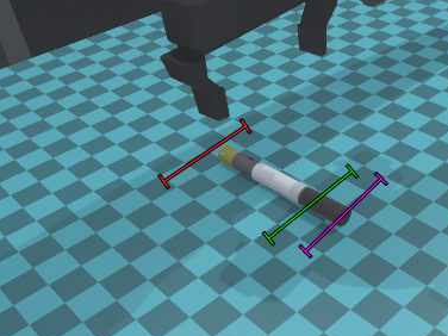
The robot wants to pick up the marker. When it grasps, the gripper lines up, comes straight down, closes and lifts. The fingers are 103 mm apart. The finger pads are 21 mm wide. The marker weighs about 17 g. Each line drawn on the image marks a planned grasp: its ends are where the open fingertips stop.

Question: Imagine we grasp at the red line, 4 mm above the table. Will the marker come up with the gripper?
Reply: No
